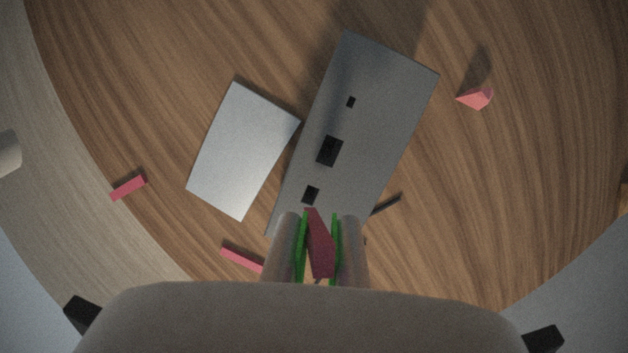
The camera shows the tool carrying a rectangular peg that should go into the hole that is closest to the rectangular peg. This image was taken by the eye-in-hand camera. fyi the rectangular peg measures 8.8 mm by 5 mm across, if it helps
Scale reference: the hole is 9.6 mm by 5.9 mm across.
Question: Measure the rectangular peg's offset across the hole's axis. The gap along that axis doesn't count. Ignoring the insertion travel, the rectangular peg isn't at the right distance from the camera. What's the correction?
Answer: Bring it closer to the camera.

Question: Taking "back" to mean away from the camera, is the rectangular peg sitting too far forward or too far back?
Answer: too far back

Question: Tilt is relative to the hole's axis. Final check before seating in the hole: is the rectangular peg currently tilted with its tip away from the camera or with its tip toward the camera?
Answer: It is tilted with its tip 21° away from the camera.

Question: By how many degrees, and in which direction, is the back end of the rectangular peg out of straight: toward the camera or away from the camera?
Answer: 21°, toward the camera

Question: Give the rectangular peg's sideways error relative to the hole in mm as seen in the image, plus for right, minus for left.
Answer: +1 mm

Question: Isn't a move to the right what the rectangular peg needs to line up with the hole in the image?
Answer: No

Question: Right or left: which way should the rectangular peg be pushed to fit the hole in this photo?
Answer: It should be pushed to the left.

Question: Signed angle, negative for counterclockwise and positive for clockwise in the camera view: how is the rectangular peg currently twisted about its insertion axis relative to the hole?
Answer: -20°

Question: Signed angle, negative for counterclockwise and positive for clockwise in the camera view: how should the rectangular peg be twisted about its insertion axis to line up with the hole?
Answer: 20°

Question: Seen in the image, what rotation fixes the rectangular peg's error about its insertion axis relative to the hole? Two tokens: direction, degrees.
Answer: clockwise 20

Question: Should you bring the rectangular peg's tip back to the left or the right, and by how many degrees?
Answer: The right, 5°
